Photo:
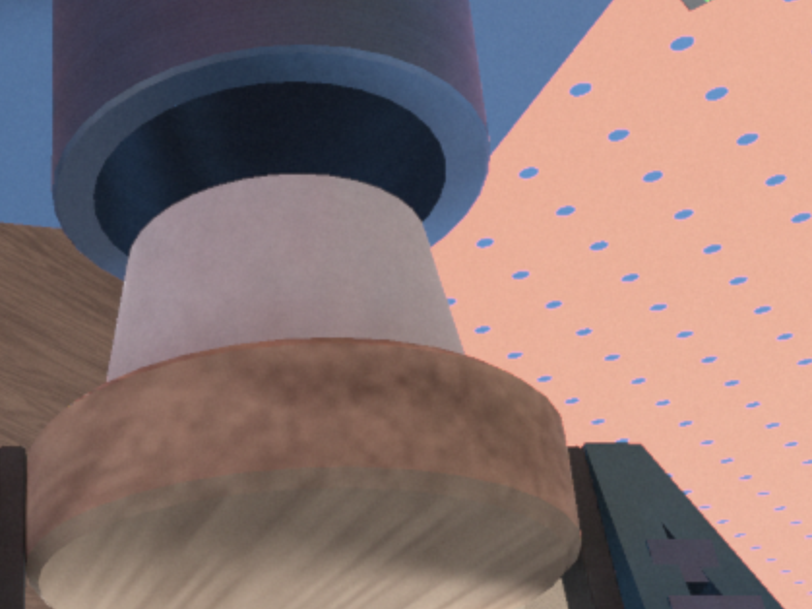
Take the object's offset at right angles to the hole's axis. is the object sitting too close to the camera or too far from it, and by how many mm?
too close to the camera, 1.5 mm
